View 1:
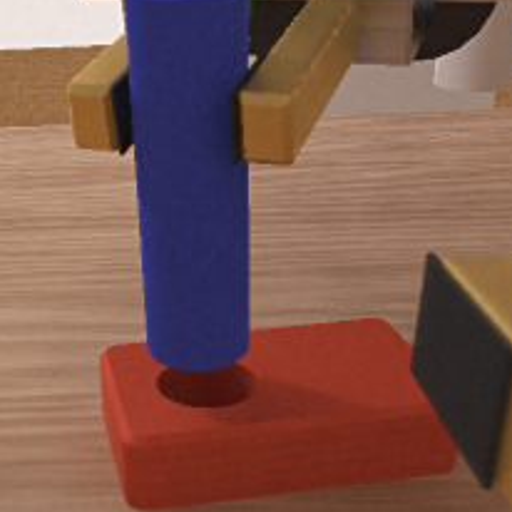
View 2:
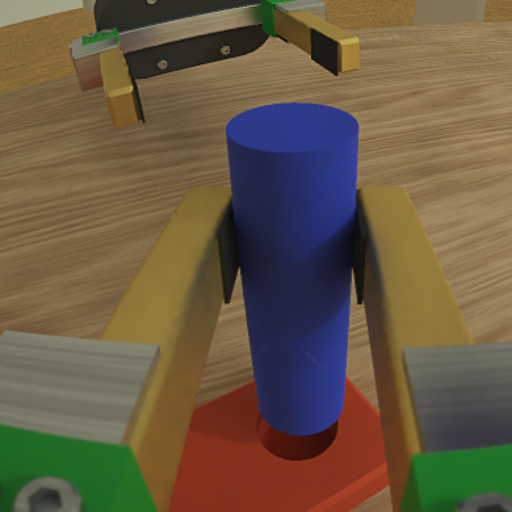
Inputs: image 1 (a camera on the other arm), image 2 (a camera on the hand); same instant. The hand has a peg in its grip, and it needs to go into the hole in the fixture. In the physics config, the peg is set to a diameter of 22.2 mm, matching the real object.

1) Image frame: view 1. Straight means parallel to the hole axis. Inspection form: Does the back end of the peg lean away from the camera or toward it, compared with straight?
The back end leans 4° toward the camera.

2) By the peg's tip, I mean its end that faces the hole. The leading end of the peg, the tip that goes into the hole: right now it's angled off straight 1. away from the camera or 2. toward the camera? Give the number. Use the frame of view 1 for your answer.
1

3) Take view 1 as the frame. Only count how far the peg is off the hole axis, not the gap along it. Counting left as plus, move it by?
-2 mm

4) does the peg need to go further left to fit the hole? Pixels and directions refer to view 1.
no

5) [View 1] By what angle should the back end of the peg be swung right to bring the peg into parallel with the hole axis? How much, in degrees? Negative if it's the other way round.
1

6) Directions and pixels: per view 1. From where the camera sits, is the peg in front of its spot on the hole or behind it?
in front

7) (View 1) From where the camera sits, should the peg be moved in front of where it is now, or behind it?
behind
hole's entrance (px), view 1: (207, 382)
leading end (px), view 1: (198, 343)
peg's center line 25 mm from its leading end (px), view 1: (194, 238)
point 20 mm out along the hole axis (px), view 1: (206, 300)
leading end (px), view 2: (300, 399)
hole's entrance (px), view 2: (296, 424)
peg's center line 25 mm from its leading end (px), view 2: (298, 334)
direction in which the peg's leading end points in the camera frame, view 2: [0.00, 0.85, 0.53]
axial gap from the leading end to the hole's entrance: 10 mm
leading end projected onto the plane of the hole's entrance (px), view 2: (301, 418)
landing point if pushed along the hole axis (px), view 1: (198, 385)

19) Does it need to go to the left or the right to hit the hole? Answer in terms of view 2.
left
